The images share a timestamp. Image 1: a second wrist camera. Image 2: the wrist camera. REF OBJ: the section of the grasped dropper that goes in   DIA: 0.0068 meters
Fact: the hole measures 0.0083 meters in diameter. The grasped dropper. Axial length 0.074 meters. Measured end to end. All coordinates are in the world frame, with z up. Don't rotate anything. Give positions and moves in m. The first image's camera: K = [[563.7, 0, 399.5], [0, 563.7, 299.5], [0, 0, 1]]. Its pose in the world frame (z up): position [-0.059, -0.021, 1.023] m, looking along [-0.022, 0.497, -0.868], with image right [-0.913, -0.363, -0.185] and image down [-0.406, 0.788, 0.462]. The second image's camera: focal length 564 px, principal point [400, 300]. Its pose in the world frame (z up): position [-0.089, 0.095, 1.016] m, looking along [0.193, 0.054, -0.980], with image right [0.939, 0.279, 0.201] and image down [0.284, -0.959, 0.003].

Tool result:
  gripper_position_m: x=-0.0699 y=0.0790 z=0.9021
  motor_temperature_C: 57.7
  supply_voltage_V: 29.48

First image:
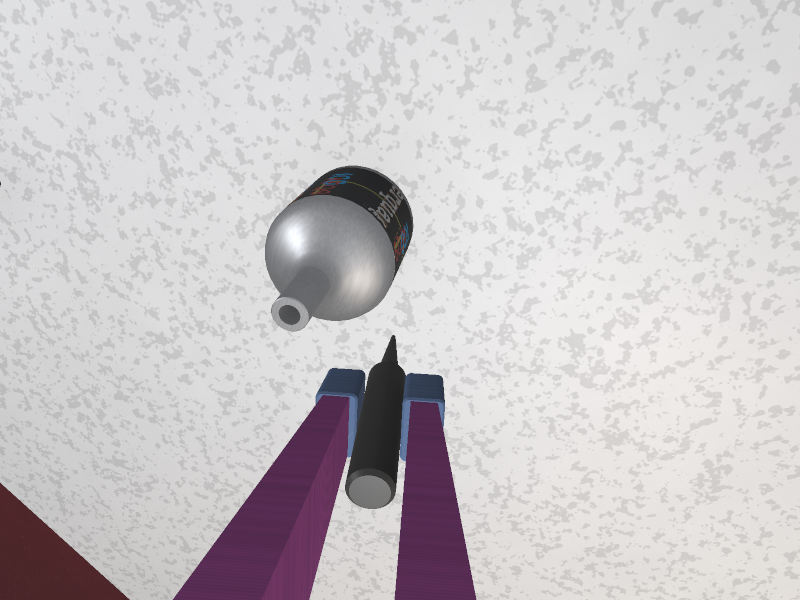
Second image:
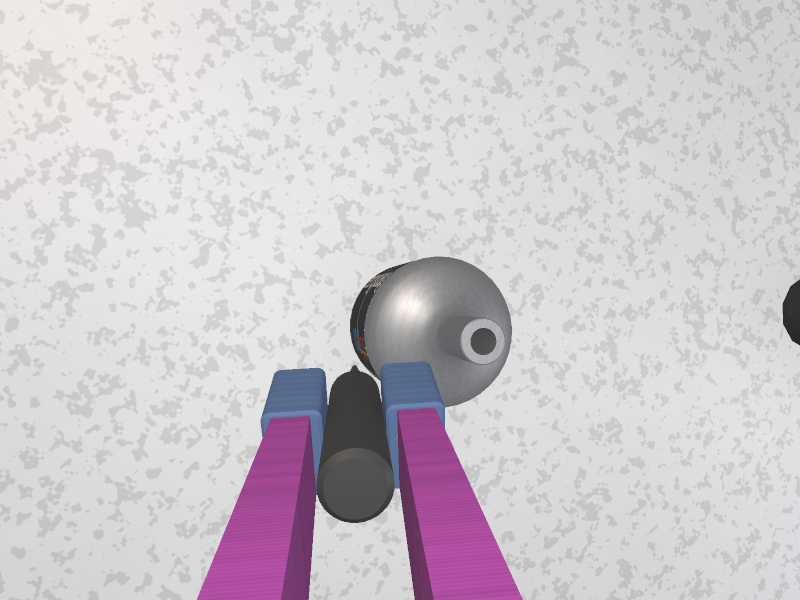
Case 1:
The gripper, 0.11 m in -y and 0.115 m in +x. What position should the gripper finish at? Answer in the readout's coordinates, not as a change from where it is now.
x=0.0451 y=-0.0310 z=0.9021
